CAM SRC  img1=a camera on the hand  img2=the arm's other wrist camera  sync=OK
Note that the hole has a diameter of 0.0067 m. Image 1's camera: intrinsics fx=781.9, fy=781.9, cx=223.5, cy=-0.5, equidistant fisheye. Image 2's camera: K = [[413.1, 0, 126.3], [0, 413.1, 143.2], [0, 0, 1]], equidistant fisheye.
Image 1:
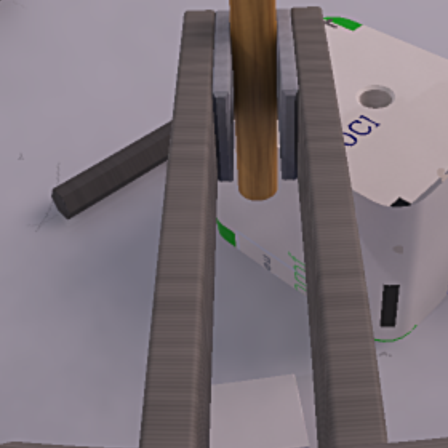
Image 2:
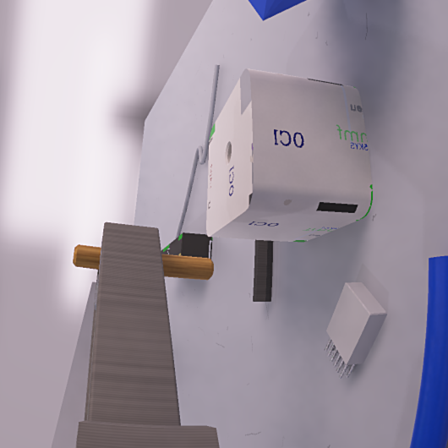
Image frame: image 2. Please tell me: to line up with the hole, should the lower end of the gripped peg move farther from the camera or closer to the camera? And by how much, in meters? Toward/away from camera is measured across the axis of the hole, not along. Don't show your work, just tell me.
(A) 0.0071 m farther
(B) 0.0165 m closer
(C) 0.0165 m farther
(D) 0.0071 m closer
C
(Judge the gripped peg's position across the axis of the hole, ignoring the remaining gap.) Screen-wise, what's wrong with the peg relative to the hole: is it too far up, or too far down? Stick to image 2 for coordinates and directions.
It's too far down on the screen.
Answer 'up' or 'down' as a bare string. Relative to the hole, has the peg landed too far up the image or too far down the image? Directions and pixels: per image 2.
down
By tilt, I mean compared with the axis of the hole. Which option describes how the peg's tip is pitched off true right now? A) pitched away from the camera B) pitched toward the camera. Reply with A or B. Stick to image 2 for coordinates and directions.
A
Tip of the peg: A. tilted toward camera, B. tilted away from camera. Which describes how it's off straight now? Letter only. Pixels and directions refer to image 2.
B
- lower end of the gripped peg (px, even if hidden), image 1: [258, 191]
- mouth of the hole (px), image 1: [375, 96]
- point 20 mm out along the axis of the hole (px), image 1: [377, 10]
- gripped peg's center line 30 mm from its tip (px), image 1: [253, 37]
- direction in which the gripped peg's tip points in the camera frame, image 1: [0.05, 0.86, 0.51]
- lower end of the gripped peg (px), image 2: [211, 269]
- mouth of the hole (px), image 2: [228, 153]
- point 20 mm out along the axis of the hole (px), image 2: [169, 146]
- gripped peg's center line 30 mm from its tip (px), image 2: [108, 259]
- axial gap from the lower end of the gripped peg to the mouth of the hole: 0.0060 m
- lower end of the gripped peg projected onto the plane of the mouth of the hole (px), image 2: [231, 270]
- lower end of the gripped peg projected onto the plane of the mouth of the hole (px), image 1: [260, 216]
